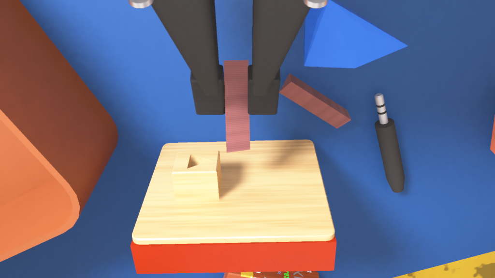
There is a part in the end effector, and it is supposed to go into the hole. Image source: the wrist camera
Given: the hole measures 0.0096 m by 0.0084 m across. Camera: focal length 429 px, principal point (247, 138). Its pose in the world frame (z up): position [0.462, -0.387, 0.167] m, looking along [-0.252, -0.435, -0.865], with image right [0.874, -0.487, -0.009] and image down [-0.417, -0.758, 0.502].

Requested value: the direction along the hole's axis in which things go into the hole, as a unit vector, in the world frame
[-0.46, -0.89, 0.00]

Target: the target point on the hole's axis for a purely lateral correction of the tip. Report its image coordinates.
(194, 145)

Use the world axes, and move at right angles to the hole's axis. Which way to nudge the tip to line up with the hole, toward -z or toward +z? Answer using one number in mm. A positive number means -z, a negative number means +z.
3.9

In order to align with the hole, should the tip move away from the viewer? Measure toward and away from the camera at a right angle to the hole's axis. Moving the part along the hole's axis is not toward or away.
Yes

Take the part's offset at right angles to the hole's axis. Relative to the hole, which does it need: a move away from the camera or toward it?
away

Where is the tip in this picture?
(234, 149)

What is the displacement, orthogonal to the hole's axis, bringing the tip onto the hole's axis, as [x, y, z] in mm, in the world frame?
[-13.0, 6.6, -3.9]

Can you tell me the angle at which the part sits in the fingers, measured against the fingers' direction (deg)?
49°

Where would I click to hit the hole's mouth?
(196, 160)

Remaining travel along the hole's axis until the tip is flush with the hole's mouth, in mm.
6.7 mm

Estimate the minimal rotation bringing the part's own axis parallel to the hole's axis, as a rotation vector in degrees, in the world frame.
[18, -9, 0]

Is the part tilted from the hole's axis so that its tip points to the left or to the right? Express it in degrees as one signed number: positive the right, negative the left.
-3

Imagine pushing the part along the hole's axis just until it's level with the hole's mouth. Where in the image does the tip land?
(235, 165)

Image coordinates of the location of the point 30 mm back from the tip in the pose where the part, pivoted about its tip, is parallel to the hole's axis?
(230, 68)

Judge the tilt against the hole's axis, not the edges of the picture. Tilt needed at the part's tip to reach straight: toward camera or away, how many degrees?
Away, 20°

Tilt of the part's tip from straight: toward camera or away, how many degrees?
Toward, 20°

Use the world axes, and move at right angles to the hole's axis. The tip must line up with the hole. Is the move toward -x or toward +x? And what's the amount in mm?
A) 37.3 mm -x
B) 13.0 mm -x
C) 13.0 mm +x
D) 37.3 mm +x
B

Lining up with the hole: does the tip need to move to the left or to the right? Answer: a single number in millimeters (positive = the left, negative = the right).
14.0

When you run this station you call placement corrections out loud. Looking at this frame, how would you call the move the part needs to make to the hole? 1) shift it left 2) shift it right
1

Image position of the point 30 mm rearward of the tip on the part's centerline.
(232, 62)
